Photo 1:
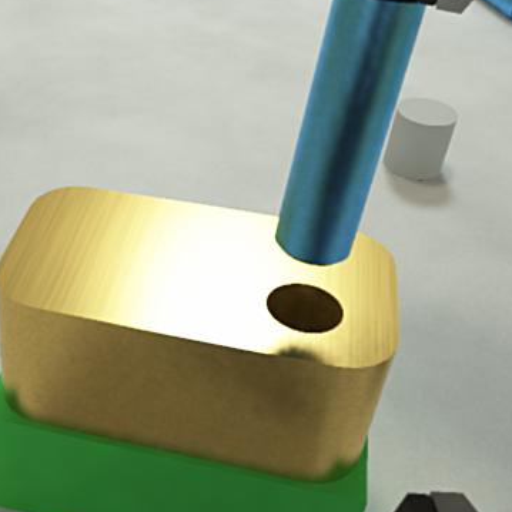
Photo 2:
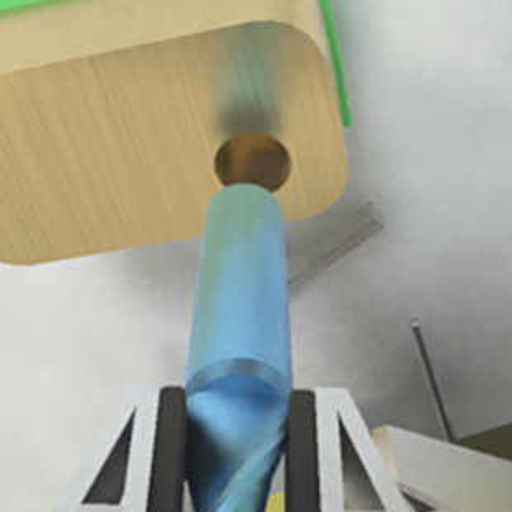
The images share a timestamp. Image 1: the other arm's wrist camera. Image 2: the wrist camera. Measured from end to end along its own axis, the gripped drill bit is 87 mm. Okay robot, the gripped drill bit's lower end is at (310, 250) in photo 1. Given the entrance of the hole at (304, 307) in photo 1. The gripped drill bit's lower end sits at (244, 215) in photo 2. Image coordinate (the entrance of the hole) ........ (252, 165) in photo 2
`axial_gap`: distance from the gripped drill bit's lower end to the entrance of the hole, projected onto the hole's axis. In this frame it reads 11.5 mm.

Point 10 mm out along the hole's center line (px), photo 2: (251, 204)
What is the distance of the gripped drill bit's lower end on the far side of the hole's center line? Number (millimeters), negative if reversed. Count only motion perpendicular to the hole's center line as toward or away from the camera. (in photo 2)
+0.8
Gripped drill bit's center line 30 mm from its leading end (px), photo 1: (364, 54)
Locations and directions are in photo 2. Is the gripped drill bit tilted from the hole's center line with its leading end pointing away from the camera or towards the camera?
Away
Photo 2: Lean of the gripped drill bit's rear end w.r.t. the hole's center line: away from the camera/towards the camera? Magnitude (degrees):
Towards, 8°
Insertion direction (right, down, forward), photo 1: [-0.02, 0.79, 0.62]
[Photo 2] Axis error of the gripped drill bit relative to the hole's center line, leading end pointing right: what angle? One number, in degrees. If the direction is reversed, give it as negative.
-1
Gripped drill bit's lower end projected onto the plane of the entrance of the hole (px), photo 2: (246, 169)
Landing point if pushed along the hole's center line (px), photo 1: (296, 308)
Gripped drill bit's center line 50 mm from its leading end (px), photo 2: (235, 496)
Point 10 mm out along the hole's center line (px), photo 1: (315, 257)
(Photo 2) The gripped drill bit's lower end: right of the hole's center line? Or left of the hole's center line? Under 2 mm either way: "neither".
neither
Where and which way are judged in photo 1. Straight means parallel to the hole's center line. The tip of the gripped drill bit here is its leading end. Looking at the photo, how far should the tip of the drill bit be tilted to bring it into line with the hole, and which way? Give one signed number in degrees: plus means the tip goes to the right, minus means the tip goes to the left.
2°
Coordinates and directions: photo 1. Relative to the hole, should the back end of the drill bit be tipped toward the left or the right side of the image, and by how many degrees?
Toward the left side, 2 degrees
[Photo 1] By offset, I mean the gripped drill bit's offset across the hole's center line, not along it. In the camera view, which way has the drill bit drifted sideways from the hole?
To the left
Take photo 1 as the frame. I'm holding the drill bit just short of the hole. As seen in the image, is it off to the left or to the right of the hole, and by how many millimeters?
To the left, 1.1 mm
